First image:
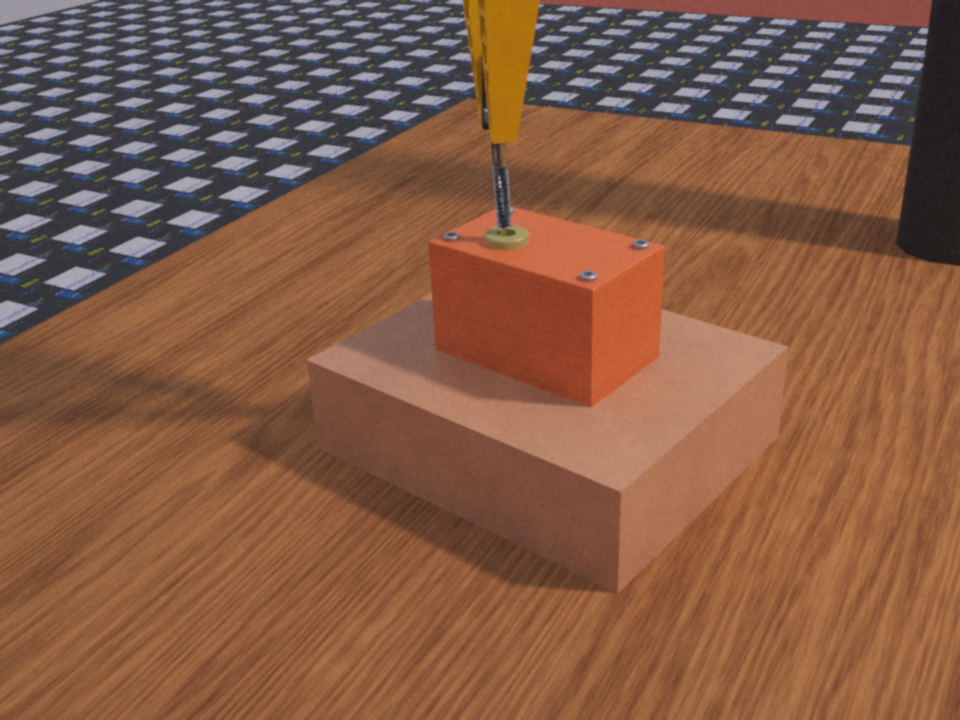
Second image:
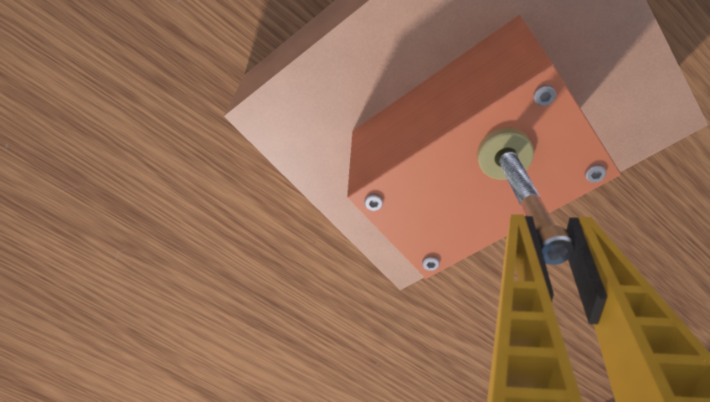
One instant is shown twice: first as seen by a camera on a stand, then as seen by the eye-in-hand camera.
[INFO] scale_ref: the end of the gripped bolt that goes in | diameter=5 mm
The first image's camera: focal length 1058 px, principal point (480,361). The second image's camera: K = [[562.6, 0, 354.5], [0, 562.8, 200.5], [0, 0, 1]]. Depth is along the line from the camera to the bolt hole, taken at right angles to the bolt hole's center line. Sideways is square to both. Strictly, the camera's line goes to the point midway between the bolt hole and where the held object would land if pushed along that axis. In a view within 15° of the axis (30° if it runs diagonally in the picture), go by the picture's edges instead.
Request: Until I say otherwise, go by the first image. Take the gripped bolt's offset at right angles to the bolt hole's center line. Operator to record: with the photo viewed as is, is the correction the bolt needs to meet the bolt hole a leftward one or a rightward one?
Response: Rightward
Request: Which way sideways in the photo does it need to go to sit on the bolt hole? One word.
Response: right
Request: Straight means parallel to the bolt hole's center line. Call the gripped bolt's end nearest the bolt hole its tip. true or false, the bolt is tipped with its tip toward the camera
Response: true
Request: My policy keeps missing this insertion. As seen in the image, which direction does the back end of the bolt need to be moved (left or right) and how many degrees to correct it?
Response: Right, 2.1 degrees
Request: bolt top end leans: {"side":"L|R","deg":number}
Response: {"side":"L","deg":2.1}
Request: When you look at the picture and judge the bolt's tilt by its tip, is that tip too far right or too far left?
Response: The tip is too far right.
